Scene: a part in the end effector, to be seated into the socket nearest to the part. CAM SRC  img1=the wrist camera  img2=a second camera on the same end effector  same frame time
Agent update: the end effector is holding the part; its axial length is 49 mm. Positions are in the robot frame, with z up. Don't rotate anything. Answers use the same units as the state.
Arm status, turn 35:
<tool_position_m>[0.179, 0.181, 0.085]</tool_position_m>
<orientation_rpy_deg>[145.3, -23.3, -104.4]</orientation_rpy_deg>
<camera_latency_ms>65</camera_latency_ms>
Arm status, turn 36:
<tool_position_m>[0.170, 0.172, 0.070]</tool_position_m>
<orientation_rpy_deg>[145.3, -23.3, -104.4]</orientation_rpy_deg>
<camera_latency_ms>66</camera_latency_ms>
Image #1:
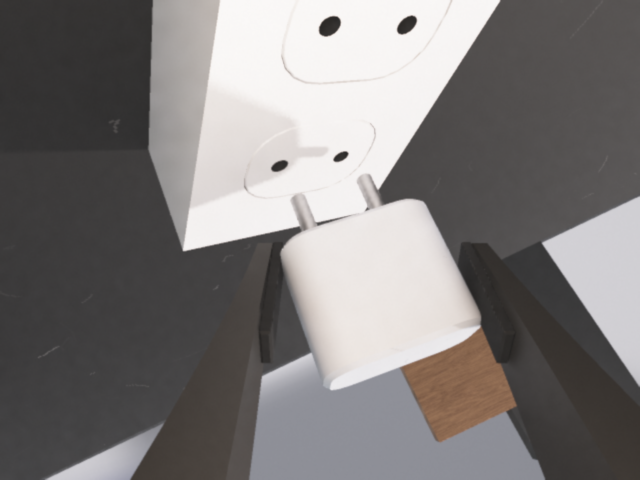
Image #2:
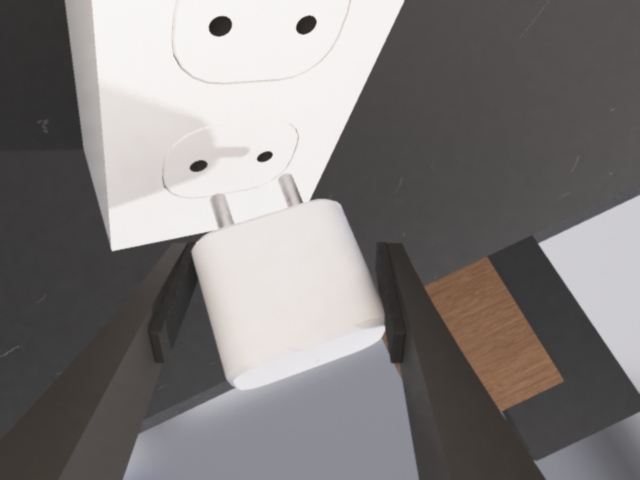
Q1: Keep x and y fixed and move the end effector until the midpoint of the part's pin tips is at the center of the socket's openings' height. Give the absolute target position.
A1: [0.170, 0.172, 0.062]
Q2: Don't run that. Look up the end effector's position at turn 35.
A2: [0.179, 0.181, 0.085]
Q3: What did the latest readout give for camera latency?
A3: 66 ms
